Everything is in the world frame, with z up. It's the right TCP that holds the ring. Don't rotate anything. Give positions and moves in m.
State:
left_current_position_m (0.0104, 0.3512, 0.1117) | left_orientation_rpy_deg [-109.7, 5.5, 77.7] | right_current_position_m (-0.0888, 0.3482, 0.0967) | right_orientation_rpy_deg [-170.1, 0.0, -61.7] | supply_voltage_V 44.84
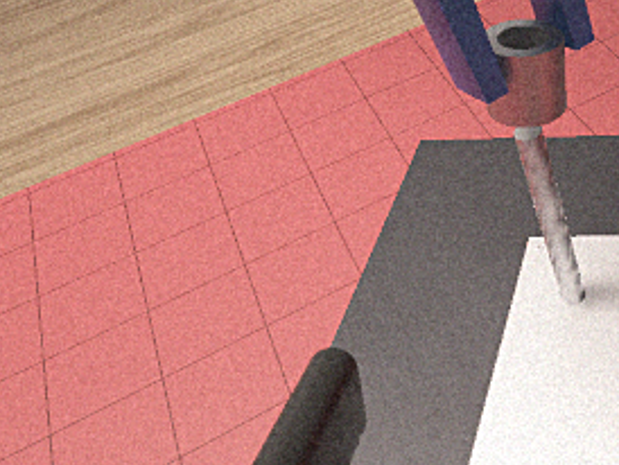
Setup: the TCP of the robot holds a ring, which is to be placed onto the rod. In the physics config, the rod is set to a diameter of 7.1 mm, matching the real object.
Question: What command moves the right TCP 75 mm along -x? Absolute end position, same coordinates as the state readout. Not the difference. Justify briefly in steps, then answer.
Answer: Now at (-0.0888, 0.3482, 0.0967)
Move by (-0.0750, 0.0000, 0.0000)
x: -0.0888 - 0.0750 = -0.1638
y: 0.3482 + 0.0000 = 0.3482
z: 0.0967 + 0.0000 = 0.0967
Final answer: (-0.1638, 0.3482, 0.0967)
